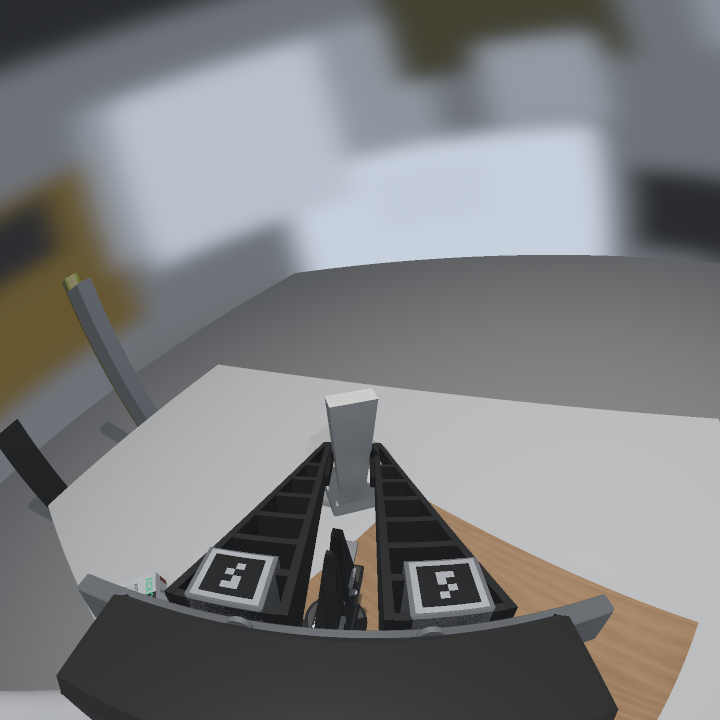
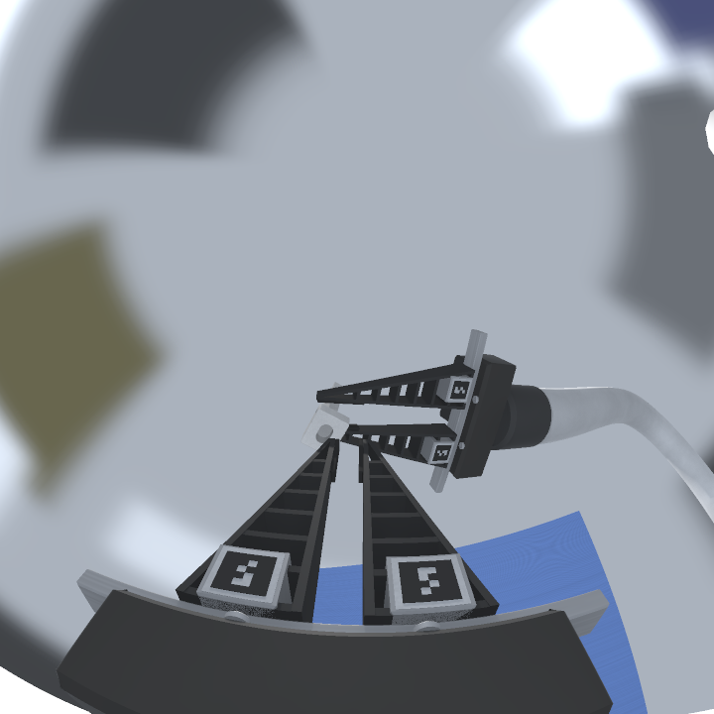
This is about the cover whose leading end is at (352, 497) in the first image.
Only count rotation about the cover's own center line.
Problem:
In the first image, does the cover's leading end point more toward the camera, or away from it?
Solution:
away
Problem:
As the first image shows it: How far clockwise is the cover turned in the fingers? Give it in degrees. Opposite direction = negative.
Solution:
-19
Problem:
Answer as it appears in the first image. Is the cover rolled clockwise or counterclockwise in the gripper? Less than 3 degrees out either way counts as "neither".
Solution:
counterclockwise
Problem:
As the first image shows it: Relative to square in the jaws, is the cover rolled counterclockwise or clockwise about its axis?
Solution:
counterclockwise
